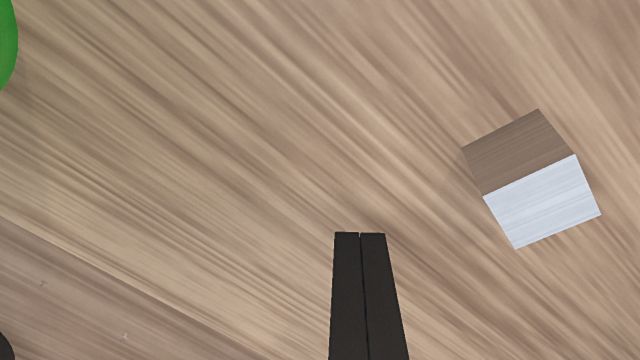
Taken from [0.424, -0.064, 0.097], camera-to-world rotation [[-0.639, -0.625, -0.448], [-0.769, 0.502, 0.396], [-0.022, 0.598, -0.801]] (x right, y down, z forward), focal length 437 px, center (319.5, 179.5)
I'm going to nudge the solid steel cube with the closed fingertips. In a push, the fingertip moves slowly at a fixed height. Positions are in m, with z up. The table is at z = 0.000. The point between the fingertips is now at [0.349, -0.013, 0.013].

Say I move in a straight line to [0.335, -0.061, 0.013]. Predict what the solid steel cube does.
It slides, and turns counterclockwise by about 45° (seen from above).

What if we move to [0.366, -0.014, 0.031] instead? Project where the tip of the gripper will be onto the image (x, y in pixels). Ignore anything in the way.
[320, 276]

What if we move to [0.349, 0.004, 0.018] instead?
[311, 297]

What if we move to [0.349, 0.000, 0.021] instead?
[320, 302]

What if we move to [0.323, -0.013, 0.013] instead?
[409, 306]
